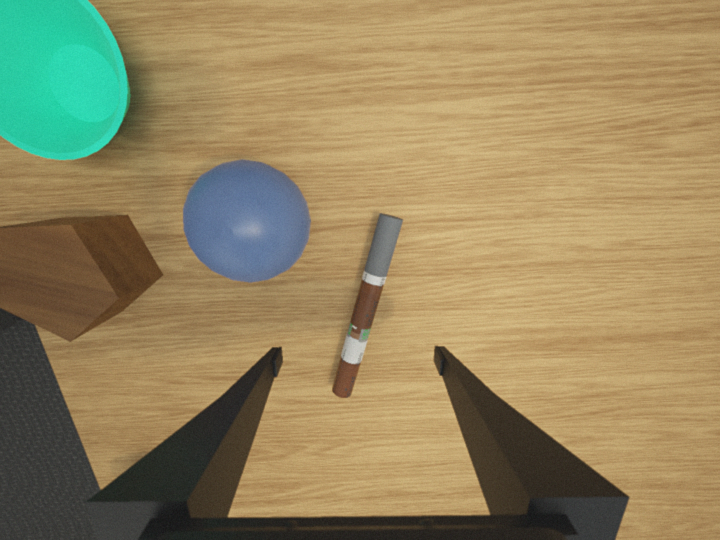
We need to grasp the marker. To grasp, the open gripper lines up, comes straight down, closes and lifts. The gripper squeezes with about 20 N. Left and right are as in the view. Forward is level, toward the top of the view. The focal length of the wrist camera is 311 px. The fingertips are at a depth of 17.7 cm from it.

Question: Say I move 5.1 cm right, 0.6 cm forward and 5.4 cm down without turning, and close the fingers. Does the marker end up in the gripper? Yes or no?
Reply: No
